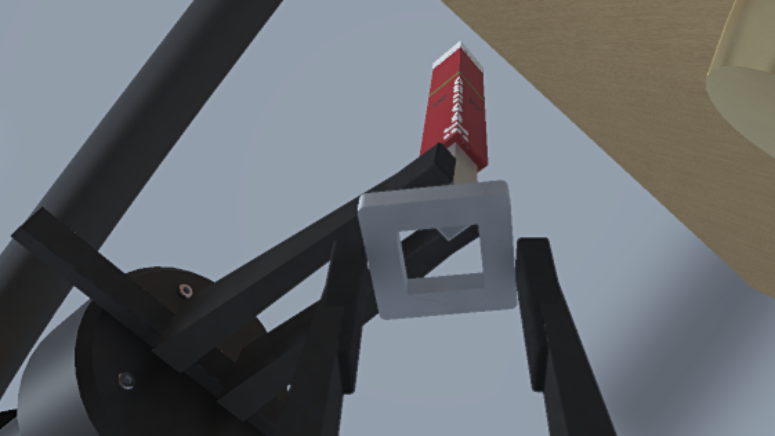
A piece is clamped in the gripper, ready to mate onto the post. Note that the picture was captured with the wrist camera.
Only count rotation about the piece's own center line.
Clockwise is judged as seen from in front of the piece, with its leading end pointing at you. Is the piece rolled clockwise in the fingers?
yes
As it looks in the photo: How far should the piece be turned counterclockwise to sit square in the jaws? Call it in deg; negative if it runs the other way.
-6
